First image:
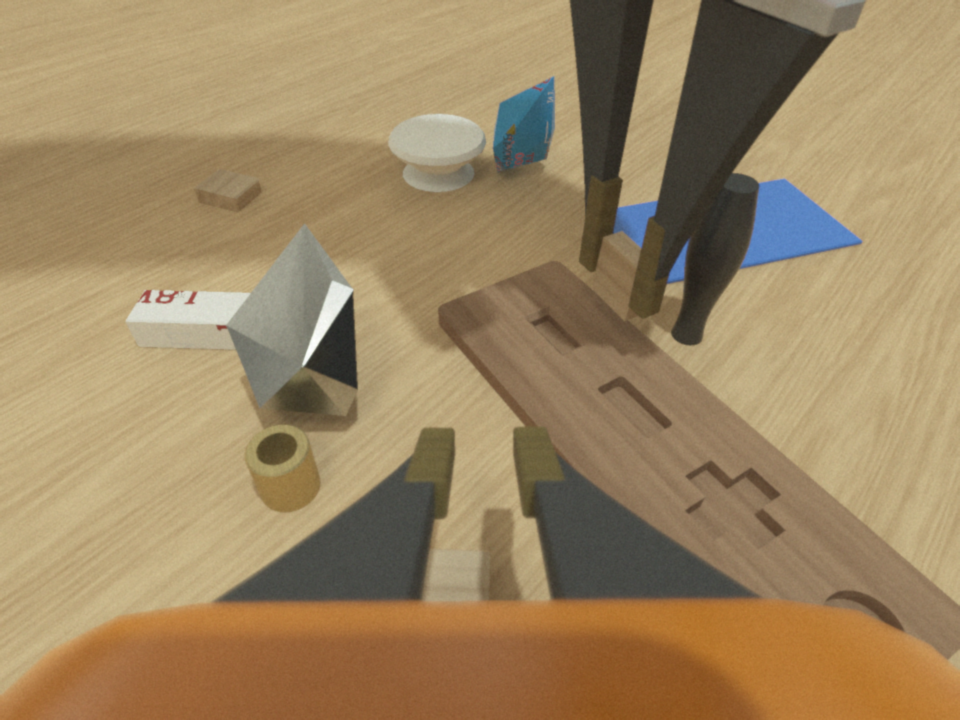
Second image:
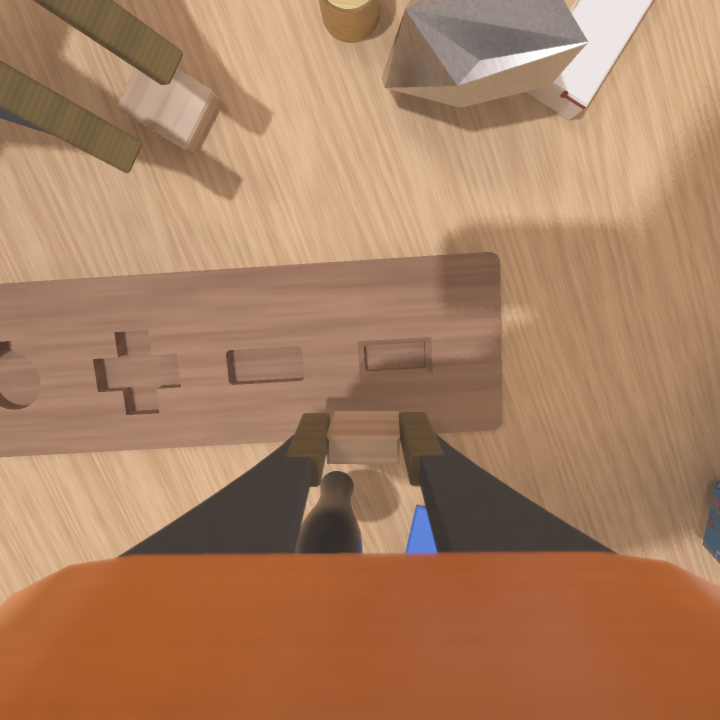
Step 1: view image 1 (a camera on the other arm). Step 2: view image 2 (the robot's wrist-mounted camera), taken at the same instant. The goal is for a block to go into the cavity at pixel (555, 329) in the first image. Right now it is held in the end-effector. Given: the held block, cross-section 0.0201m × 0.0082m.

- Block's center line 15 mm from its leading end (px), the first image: [624, 271]
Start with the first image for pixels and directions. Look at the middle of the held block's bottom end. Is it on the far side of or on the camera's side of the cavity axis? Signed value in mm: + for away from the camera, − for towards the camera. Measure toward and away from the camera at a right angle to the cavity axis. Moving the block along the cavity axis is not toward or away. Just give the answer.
+5.4
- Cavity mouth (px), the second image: [395, 358]
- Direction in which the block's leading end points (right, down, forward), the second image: [0.06, -0.19, 0.98]
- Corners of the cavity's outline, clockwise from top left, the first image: [530, 318], [549, 310], [582, 341], [563, 350]
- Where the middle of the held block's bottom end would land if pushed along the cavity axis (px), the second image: [366, 410]
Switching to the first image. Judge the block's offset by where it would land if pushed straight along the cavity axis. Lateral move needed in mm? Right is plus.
-20.3 mm
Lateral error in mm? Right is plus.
20.3 mm
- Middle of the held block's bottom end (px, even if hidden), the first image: [616, 302]
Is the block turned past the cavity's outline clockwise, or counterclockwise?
clockwise
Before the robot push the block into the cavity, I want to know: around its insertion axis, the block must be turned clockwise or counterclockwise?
Counterclockwise
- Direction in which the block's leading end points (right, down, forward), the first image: [-0.04, 0.67, 0.74]
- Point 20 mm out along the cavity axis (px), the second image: [398, 369]
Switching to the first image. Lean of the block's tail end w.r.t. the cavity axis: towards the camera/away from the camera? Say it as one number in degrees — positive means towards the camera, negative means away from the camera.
+1
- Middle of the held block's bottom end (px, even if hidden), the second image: [366, 422]
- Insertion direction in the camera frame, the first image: [-0.01, 0.69, 0.72]
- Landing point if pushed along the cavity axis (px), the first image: [610, 329]
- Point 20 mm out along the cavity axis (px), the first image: [561, 289]
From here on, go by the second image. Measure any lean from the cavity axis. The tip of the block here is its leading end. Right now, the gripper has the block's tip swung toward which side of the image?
Right
